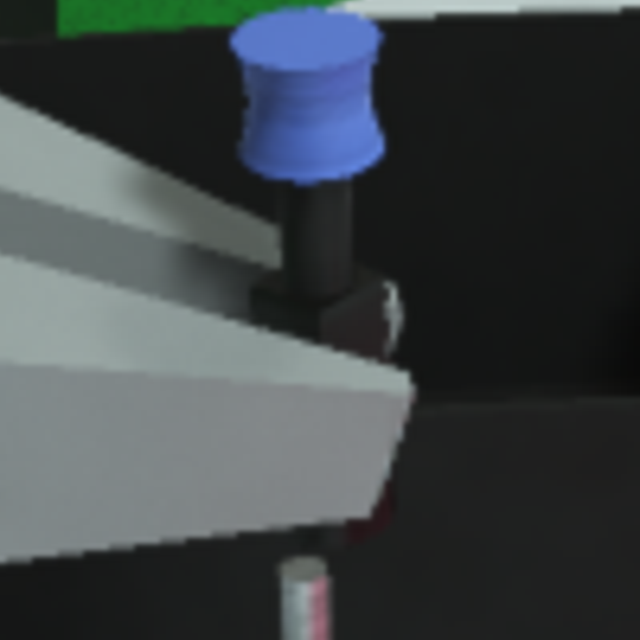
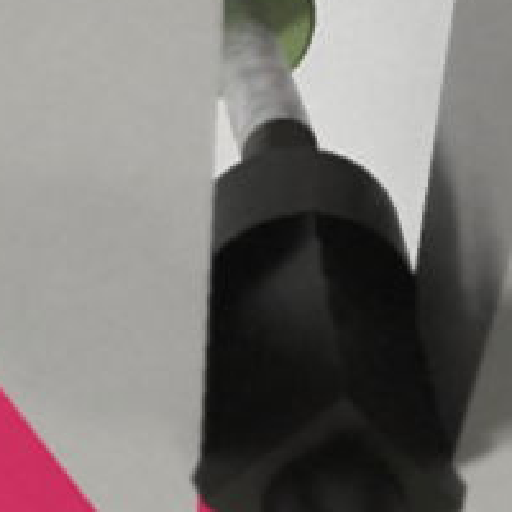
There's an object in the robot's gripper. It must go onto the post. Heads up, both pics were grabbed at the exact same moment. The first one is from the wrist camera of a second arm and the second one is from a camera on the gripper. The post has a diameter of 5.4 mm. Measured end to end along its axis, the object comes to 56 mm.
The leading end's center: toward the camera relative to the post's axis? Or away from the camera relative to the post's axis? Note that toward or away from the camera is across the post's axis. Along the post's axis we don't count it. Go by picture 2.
Away

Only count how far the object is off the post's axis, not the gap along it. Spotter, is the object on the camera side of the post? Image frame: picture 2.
No

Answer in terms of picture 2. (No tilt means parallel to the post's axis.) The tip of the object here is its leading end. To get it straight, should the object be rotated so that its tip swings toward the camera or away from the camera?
Toward the camera

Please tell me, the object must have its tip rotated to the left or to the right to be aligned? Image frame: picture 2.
To the left.

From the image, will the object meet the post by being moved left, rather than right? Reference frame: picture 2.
No

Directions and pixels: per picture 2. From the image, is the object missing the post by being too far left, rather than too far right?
Yes
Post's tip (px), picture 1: (303, 569)
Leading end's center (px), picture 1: (329, 511)
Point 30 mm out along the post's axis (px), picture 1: (294, 325)
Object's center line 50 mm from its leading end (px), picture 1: (308, 97)
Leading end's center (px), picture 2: (291, 245)
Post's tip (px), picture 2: (280, 154)
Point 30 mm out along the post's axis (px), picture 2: (362, 394)
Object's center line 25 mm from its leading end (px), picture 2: (325, 461)
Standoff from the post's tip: 7.4 mm
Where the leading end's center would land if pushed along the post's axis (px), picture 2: (275, 195)
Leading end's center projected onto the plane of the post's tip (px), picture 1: (331, 569)
